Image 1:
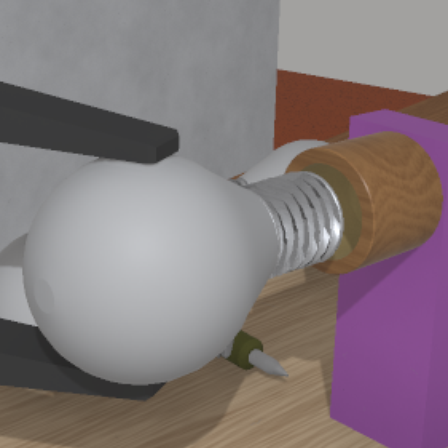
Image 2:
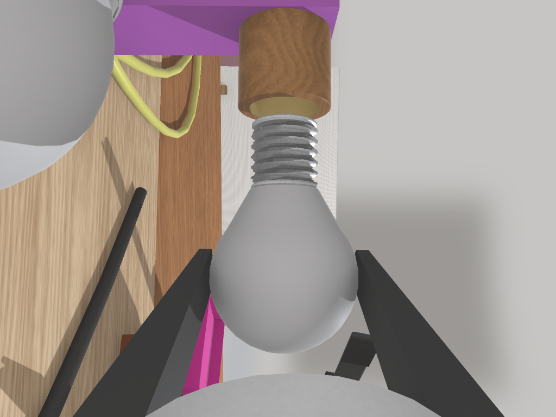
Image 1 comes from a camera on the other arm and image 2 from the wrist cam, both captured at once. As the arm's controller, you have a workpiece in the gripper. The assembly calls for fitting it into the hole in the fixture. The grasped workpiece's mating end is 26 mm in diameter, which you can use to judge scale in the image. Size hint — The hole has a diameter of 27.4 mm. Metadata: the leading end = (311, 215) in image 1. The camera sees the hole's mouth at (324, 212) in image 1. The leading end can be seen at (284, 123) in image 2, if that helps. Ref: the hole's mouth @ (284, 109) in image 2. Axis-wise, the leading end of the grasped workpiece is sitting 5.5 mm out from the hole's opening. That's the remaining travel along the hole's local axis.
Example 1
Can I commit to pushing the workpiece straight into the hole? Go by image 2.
Yes. It's lined up and straight, so guide it straight in.
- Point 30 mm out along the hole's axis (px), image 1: (246, 235)
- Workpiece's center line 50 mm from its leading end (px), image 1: (170, 258)
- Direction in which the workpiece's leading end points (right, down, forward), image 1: [0.69, -0.19, 0.70]
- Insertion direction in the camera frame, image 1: [0.69, -0.19, 0.70]
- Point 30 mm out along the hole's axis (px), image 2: (283, 186)
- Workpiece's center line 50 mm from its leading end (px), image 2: (283, 253)
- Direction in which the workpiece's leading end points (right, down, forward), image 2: [0.01, -1.00, 0.10]
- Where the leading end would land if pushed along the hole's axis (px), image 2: (284, 109)
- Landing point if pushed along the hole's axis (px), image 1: (324, 211)
